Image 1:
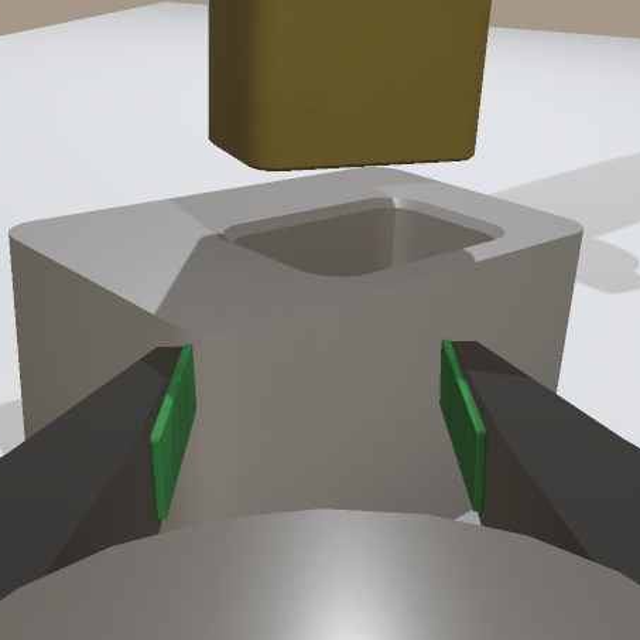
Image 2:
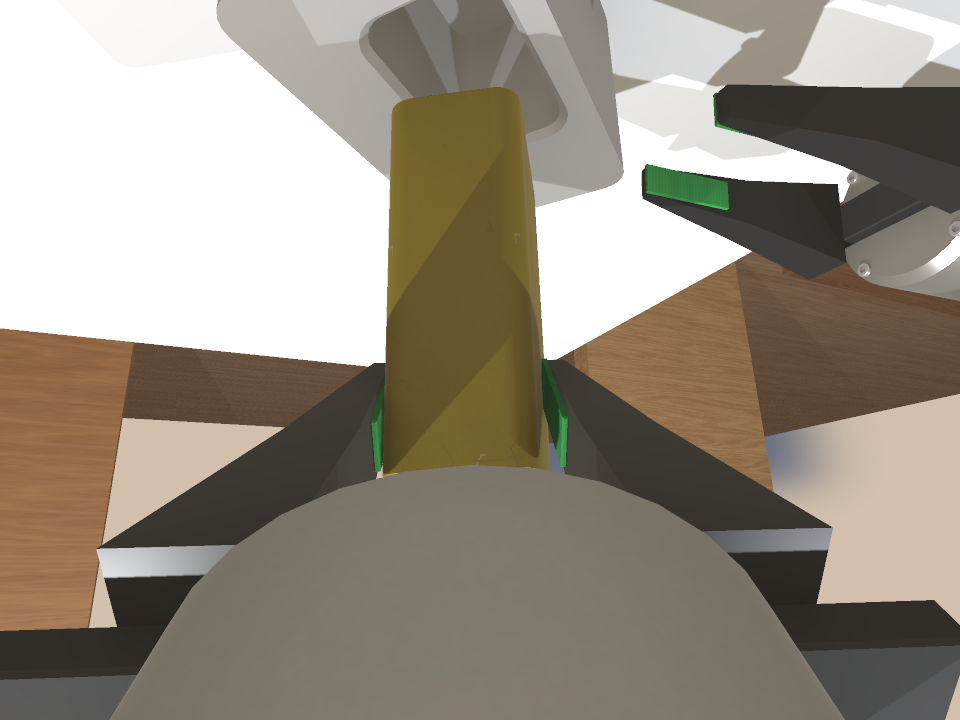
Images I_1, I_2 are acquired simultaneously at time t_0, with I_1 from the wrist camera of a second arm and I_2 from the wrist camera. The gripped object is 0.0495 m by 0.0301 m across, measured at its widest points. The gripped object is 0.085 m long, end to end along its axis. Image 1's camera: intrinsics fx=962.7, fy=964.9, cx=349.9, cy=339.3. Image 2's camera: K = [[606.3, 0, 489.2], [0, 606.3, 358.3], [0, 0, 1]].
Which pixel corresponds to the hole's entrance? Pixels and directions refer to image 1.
(368, 231)
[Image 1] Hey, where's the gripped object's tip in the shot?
(341, 149)
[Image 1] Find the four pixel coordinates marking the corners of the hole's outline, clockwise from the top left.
(218, 231), (396, 196), (509, 231), (331, 278)
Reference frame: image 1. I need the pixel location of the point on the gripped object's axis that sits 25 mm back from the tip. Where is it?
(349, 20)
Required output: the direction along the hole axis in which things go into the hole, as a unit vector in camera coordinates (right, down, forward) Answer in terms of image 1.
[-0.06, 0.92, 0.39]
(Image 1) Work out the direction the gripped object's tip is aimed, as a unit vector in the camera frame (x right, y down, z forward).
[-0.06, 0.92, 0.39]
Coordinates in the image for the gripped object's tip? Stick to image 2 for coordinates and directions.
(470, 157)
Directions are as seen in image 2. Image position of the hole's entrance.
(472, 85)
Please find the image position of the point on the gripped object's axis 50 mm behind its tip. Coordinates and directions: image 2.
(474, 337)
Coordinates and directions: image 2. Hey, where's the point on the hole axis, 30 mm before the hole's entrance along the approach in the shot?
(474, 184)
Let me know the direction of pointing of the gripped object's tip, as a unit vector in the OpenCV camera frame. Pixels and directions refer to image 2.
[-0.03, -0.95, 0.31]
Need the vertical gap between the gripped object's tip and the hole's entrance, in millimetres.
17 mm
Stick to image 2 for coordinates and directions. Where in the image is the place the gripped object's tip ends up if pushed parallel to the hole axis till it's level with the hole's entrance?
(469, 103)
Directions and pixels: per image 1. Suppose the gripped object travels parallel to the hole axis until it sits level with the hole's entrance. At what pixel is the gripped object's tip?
(336, 231)
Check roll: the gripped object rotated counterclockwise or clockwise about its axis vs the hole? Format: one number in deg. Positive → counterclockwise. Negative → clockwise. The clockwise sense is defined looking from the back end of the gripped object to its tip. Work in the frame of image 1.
-17
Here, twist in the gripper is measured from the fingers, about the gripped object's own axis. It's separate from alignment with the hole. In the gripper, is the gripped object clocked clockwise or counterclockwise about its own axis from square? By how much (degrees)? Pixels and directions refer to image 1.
counterclockwise, 10°
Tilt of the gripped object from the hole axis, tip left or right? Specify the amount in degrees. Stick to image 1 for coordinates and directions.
0°
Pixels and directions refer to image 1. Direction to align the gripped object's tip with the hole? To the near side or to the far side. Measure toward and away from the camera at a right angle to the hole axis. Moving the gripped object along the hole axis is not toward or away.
far side
